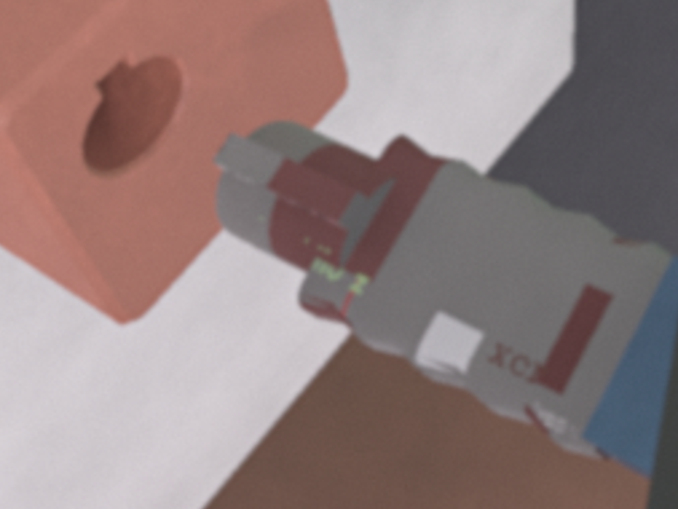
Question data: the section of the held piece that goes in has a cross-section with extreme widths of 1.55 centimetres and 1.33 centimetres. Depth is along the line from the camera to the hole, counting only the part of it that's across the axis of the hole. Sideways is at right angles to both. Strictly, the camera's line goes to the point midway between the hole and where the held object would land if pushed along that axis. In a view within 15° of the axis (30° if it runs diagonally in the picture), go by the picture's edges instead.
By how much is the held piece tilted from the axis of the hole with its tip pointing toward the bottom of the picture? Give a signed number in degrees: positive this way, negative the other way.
4

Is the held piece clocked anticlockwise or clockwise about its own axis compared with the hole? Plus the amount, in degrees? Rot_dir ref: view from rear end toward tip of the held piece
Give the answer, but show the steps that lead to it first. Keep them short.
Across its tip, its midline runs from x=227, y=229 to x=294, y=126
Matched to the hole, that would run from x=221, y=222 to x=300, y=133
So it's rolled about 14° anticlockwise
So: 14 degrees anticlockwise

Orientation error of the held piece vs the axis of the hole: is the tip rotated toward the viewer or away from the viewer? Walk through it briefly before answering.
If it were straight, the held piece would be seen about 63° from end-on
It's seen about 53° from end-on
Its rear end leans 63 - 53 = 10° toward the viewer, so its tip points away from the viewer
So: Away

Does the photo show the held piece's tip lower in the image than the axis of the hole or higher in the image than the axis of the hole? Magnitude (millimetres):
1.2 mm higher

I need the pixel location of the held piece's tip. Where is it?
x=261, y=176

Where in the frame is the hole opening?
x=138, y=116

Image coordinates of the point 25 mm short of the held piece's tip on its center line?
x=447, y=266

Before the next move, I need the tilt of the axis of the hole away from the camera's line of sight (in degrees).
58

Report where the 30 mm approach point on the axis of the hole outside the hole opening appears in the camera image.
x=358, y=249

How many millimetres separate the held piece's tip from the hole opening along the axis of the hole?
15.6 mm

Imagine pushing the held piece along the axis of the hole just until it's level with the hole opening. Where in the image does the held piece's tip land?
x=150, y=110

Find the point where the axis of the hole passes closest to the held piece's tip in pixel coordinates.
x=250, y=184
